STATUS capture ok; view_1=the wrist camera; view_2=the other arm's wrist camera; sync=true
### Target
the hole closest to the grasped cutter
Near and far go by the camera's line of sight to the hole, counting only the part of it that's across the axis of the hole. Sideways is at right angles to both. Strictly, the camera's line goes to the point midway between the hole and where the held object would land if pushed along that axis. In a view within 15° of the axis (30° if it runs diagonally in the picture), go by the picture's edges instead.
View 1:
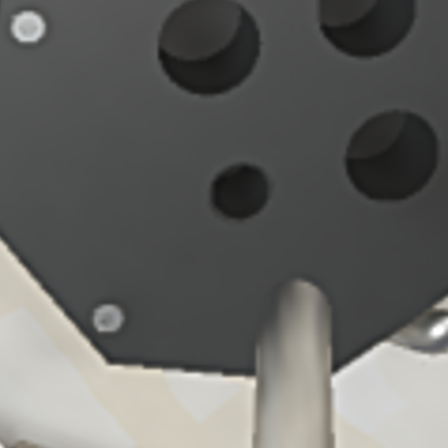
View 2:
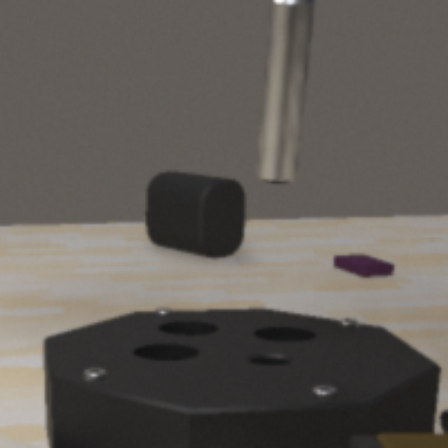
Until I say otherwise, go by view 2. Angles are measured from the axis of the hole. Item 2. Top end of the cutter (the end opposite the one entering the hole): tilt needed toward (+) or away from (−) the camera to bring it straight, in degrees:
-12°

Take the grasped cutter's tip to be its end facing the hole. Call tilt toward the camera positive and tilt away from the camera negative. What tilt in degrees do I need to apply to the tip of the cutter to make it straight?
+12°

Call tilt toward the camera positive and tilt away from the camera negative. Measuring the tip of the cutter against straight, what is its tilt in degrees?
-12°

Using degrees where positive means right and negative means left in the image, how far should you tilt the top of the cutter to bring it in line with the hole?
-2°

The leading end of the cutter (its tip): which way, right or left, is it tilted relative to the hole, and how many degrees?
Left, 2°

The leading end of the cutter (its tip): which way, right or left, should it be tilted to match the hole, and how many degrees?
Right, 2°
